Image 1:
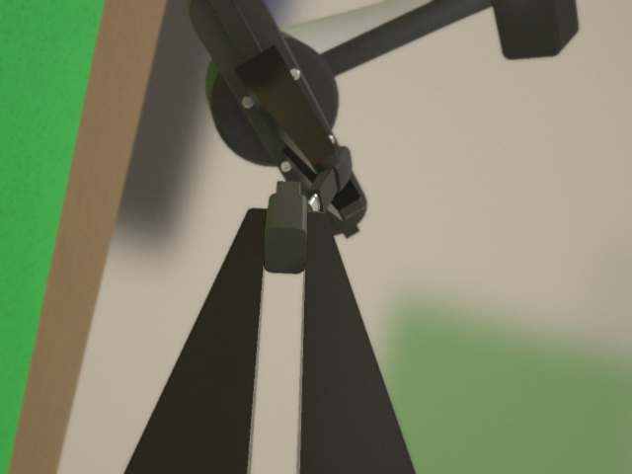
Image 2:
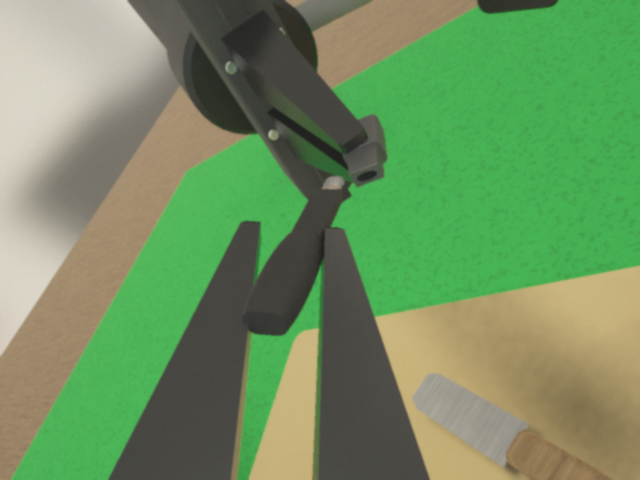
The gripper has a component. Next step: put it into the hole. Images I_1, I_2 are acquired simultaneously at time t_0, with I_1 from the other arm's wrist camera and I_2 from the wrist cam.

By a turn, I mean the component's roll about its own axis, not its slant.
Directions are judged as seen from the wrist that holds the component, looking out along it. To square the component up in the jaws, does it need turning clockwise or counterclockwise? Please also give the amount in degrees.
Clockwise, 14 degrees
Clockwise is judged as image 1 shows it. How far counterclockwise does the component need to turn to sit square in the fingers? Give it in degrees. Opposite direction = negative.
14
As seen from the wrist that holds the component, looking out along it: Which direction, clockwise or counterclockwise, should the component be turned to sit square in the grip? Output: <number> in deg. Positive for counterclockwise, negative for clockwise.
-14
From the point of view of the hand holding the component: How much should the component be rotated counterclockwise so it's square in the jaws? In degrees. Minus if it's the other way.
-14
